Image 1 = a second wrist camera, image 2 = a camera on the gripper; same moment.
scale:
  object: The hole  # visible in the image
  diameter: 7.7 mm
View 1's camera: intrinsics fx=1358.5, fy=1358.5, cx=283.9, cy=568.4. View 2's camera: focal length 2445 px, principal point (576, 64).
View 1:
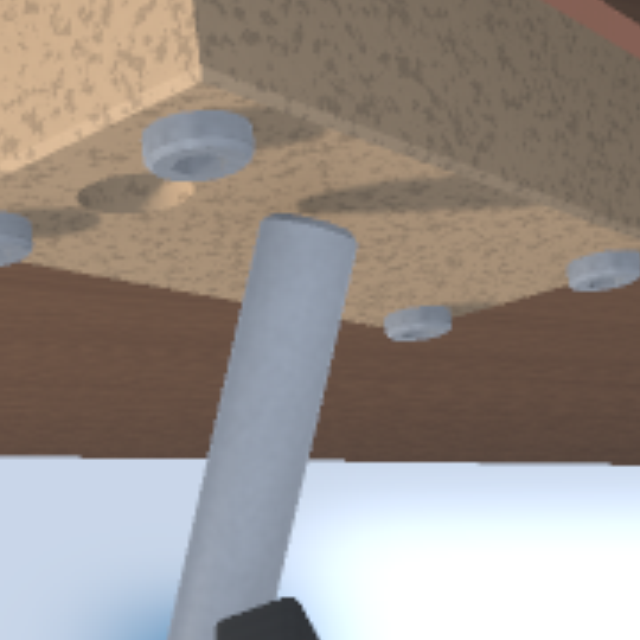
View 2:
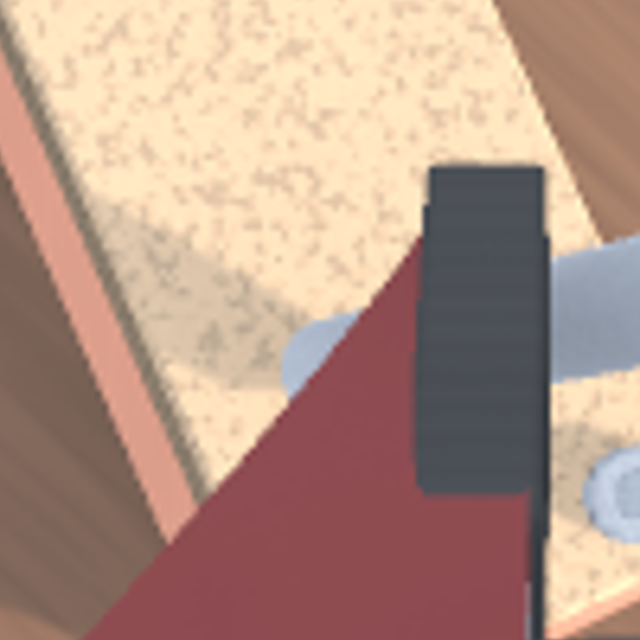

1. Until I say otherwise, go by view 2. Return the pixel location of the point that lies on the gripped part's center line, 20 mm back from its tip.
(484, 337)

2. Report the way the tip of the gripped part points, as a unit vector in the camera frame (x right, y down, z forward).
[-0.55, 0.21, 0.81]

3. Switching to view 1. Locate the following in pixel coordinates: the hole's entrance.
(136, 194)

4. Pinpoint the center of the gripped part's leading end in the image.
(311, 224)

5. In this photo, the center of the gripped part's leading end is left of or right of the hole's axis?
Right

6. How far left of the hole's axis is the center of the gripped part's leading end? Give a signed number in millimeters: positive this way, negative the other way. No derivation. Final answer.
-11.4

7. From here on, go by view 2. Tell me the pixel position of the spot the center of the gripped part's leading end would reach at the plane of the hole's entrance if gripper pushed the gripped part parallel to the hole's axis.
(321, 375)

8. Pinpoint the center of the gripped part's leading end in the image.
(324, 373)

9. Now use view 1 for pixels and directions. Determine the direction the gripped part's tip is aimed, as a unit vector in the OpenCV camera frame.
[0.22, -0.97, -0.09]

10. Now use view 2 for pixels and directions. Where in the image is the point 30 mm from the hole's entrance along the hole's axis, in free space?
(561, 488)

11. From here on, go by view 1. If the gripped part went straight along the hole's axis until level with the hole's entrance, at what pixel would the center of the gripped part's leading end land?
(308, 200)

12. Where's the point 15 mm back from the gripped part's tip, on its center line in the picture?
(262, 437)

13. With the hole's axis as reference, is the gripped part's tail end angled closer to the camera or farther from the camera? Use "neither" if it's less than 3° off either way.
Farther

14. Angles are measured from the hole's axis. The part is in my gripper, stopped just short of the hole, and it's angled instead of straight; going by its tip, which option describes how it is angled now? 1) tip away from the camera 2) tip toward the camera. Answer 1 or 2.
2

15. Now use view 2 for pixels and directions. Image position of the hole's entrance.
(465, 498)

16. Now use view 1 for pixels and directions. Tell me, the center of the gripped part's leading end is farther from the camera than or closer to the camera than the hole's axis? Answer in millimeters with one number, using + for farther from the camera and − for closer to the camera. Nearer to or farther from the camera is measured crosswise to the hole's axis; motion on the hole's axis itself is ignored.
5.2

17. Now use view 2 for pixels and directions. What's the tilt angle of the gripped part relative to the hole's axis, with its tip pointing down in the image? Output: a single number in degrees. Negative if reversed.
2.7
